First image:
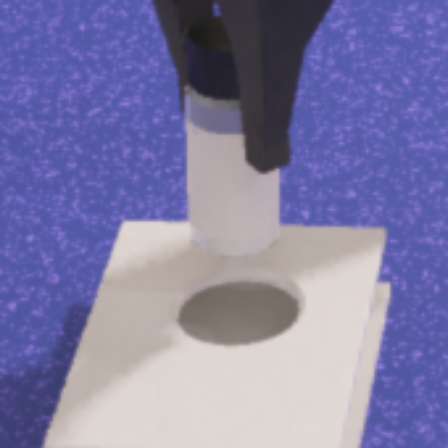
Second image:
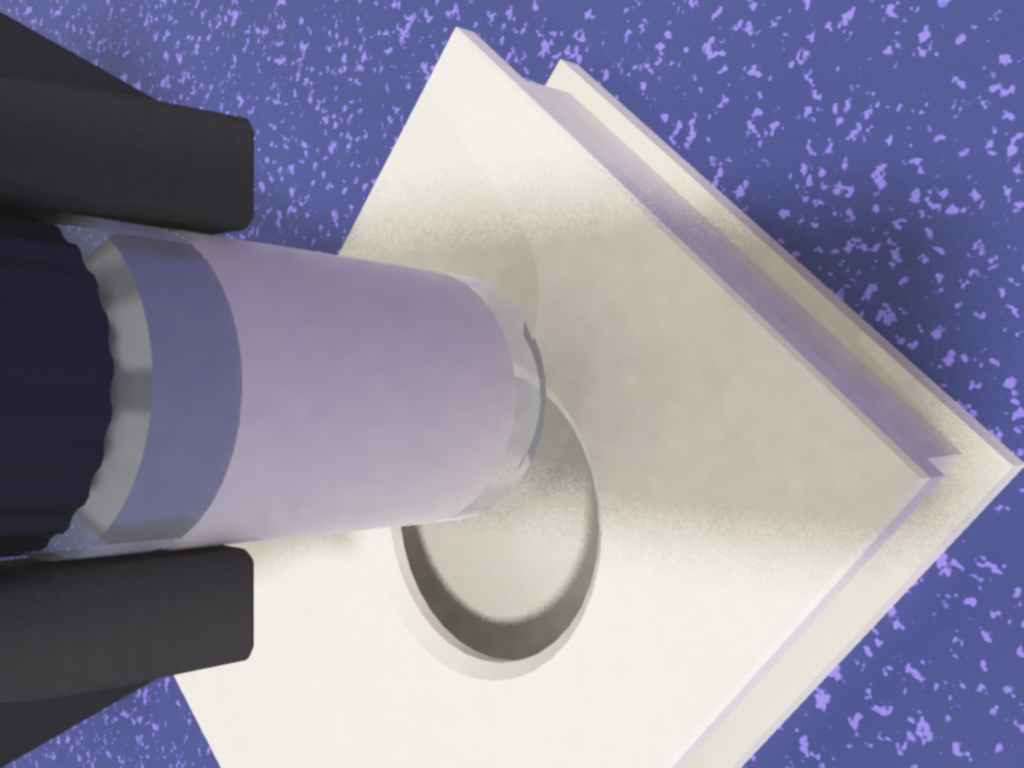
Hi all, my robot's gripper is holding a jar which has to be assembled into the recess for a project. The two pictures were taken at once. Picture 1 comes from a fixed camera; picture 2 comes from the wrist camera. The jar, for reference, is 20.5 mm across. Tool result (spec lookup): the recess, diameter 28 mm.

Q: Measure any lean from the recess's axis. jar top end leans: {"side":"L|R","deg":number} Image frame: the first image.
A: {"side":"R","deg":5}
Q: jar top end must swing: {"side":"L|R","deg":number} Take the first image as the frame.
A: {"side":"L","deg":5}
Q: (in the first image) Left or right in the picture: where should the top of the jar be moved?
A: Left
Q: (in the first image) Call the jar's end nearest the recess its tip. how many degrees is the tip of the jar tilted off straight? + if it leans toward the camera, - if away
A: +4°
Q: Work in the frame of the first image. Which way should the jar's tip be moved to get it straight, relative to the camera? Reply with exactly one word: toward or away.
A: away
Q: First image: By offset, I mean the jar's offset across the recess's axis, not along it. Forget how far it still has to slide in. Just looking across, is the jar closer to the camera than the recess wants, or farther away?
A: farther away
